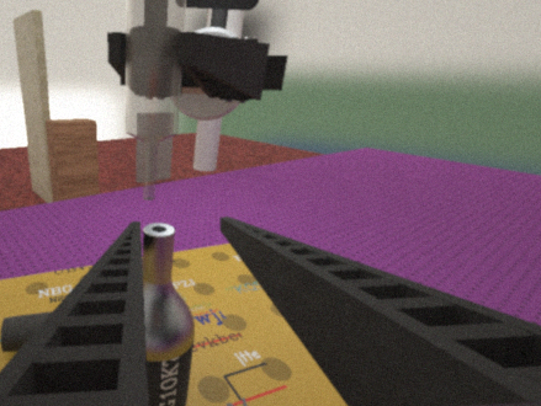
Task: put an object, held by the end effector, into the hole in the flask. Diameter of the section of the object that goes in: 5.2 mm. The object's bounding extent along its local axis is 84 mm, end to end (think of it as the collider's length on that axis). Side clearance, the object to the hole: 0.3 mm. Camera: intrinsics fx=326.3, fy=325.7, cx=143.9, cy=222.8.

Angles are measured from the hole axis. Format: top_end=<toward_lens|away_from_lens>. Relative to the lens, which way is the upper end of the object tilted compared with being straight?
top_end=away_from_lens

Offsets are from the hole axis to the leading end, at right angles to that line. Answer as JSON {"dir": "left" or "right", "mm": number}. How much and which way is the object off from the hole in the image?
{"dir": "left", "mm": 4.4}

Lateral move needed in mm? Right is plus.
4.4 mm
